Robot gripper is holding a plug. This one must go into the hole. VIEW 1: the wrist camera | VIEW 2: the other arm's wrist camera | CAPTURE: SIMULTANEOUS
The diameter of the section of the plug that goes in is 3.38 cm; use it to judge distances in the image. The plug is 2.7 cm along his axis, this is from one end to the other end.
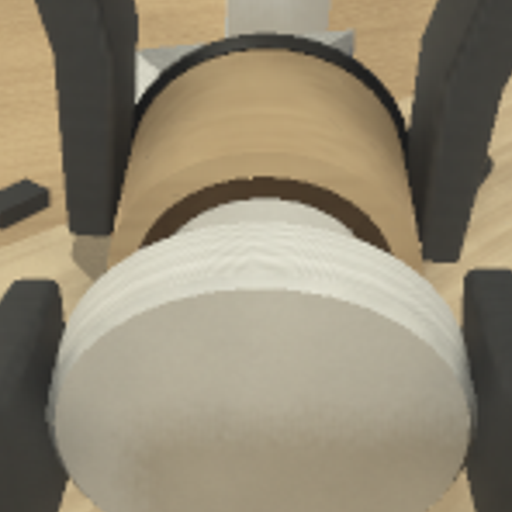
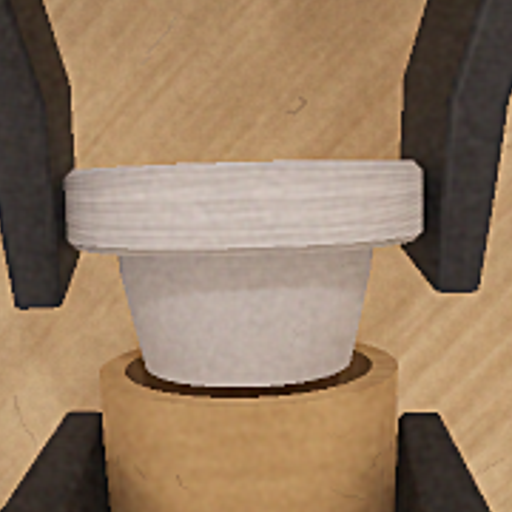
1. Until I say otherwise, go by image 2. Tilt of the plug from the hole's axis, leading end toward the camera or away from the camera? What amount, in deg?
0°

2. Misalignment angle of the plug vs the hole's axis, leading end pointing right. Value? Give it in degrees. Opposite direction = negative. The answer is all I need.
0

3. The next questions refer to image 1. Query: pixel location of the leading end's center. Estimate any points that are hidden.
(264, 288)

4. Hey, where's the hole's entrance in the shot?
(264, 286)

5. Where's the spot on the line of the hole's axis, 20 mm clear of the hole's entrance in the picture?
(262, 398)

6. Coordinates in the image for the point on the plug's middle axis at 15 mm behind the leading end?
(263, 370)

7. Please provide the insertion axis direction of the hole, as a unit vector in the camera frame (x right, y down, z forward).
[0.01, -0.55, 0.83]

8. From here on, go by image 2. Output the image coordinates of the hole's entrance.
(248, 363)

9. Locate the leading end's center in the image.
(248, 360)

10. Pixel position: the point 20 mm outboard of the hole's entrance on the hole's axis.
(244, 218)

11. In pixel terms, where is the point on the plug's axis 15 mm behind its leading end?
(245, 251)

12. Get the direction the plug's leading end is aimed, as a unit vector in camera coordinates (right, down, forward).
[0.02, 0.98, 0.21]

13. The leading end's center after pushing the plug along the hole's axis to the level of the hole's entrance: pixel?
(248, 363)

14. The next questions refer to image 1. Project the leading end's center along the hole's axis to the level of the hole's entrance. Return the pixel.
(264, 286)
